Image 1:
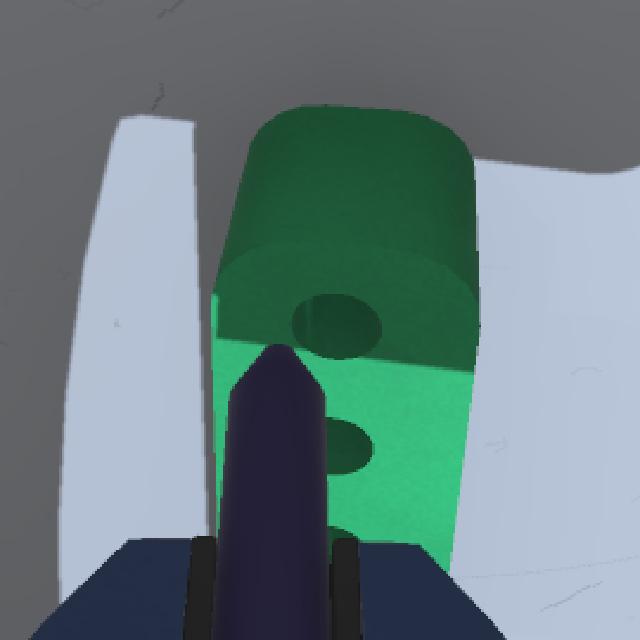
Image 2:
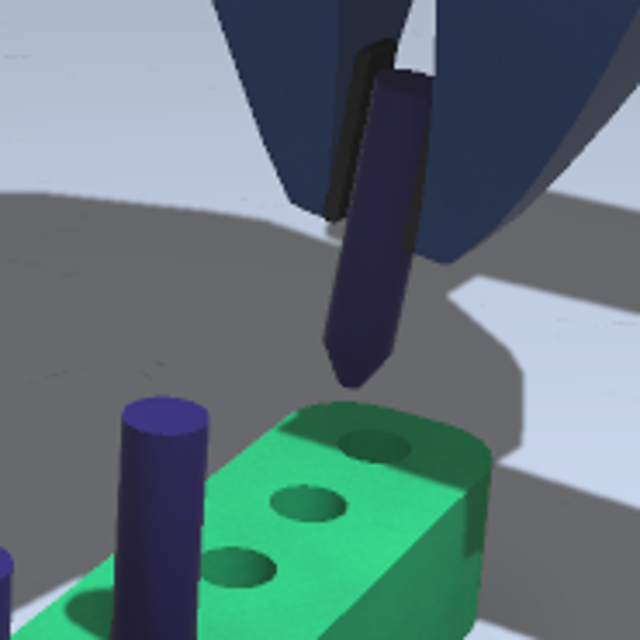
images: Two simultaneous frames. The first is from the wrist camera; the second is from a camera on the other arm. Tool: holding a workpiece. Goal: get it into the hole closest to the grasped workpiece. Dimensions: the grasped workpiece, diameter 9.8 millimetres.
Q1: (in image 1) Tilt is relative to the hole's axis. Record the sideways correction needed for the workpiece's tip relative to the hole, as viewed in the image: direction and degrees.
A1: Right, 6°

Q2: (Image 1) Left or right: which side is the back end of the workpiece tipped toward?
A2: Right

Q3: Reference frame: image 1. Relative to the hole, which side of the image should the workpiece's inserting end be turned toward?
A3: Right

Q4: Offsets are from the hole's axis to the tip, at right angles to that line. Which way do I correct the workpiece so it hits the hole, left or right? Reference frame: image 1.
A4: right

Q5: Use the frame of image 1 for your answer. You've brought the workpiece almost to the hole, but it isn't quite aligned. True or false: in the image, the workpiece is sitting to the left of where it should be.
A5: True

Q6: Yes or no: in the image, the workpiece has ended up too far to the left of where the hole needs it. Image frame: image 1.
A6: Yes

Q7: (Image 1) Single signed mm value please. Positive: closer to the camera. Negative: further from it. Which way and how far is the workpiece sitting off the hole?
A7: 2.2

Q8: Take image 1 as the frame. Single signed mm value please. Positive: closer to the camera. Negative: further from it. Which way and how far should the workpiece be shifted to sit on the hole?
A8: -2.2

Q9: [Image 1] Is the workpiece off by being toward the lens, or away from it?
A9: Toward the lens, 2.2 mm.
